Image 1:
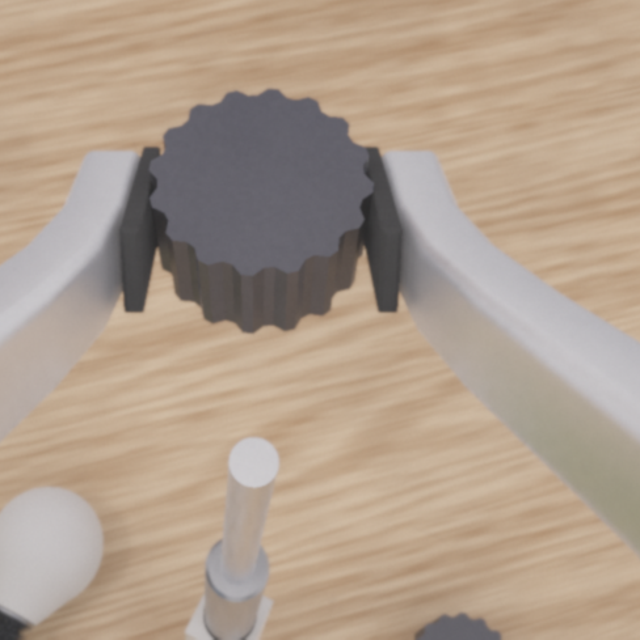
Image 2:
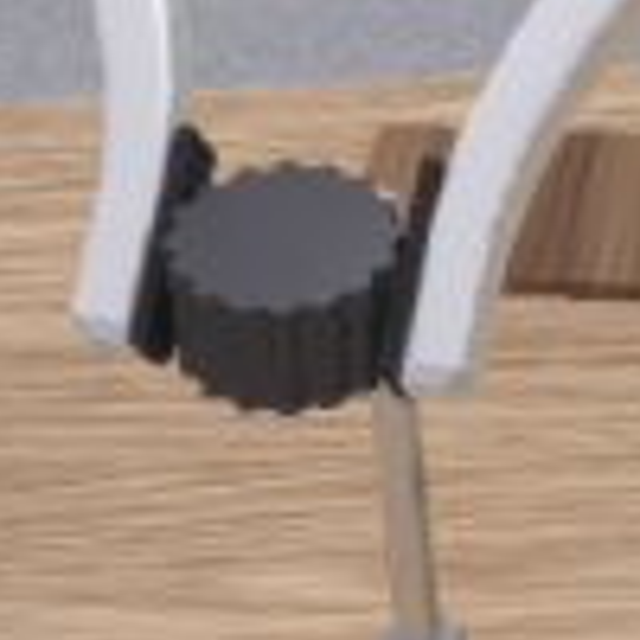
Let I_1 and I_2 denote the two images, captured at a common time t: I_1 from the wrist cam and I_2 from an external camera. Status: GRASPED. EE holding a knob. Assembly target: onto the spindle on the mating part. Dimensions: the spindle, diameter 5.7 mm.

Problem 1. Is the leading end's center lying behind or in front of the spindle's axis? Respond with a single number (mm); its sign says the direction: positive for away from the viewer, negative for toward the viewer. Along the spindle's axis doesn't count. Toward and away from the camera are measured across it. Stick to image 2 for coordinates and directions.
-25.5

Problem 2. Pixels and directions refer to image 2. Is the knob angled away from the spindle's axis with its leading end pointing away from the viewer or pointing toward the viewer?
away

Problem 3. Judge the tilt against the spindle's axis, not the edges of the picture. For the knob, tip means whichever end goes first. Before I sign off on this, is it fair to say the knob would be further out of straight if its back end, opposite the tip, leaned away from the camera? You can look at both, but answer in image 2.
No

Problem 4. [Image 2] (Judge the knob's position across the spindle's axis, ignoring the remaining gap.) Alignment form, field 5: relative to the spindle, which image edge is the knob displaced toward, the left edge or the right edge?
Left edge

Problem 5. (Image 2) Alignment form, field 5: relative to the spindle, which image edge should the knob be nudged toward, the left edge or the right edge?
Right edge

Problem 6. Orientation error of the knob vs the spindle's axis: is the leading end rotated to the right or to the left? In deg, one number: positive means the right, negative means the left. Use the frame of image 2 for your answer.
-1
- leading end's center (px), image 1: (260, 240)
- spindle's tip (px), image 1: (254, 462)
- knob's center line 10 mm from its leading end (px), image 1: (260, 198)
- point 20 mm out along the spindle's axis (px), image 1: (262, 406)
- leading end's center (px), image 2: (292, 338)
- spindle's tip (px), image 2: (373, 202)
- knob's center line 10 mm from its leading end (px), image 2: (286, 268)
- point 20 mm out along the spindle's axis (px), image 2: (358, 57)
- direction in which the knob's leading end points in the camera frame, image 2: [-0.04, 0.81, 0.59]
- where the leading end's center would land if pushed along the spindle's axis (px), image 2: (293, 346)
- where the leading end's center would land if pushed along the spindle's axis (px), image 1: (260, 244)
